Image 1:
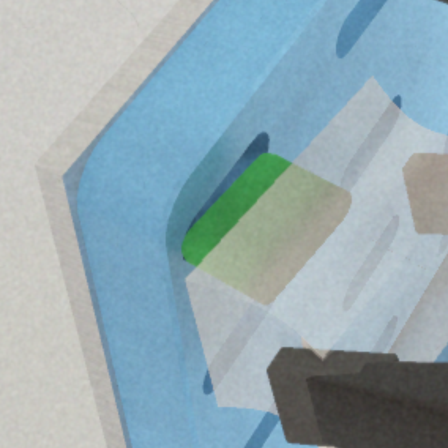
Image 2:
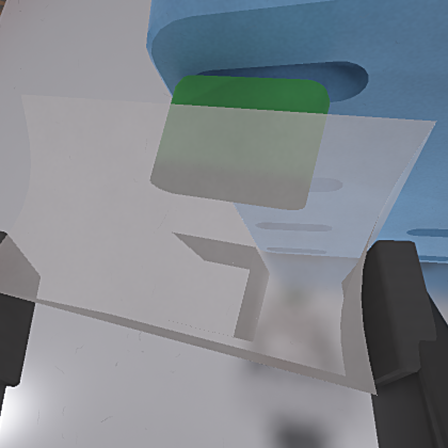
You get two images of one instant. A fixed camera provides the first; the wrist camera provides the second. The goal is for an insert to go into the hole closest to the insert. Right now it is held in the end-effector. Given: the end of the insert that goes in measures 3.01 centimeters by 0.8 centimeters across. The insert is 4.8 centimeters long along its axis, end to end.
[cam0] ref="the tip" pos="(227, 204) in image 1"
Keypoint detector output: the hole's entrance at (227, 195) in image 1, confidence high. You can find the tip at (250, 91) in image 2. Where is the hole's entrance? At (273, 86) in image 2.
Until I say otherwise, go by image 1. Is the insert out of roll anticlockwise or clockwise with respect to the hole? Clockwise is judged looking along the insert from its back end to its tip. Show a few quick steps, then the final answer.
Across its tip, its midline runs from (182, 251) to (269, 158)
Matched to the hole, that would run from (182, 250) to (269, 159)
So it's rolled about 2° anticlockwise
Answer: anticlockwise

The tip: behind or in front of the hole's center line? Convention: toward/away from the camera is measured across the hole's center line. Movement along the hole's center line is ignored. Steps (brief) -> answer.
Image 1: tip at (227, 204), hole at (227, 195)
Image 2: tip at (250, 91), hole at (273, 86)
Let g be the gap along the axis, d the offset away from image 1's camera, and s the offset downward in image 1
s ≈ 1.6 mm
In image 1 it looks 0.7 mm out along the axis: 0.93 g + 0.37 d = 0.7
In image 2 it looks -4.4 mm across the axis (right is positive): 0.65 d - 0.76 s = -4.4
Solving: g = 2.7 mm, d = -4.9 mm
Answer: in front

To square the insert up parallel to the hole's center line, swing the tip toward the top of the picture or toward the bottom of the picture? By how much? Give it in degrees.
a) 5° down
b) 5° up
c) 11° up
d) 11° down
a

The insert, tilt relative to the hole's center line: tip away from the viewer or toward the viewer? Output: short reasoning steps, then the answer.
If it were straight, the insert would be seen about 68° from end-on
It's seen about 62° from end-on
Its back end leans 68 - 62 = 6° toward the viewer, so its tip points away from the viewer
Answer: away

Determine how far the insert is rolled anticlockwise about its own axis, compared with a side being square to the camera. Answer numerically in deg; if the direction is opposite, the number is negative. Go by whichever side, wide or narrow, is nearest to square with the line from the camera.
-28

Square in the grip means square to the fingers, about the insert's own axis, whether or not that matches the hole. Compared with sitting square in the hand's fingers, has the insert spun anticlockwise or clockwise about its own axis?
anticlockwise
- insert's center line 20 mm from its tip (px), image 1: (305, 246)
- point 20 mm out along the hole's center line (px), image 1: (311, 231)
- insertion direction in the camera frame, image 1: [-0.90, -0.34, 0.28]
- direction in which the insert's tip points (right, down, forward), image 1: [-0.83, -0.38, 0.40]
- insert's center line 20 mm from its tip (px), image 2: (224, 191)
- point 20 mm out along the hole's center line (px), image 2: (263, 187)
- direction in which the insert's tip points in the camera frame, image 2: [0.25, -0.97, 0.07]
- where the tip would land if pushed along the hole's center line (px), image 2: (251, 77)
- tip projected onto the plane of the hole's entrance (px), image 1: (215, 199)
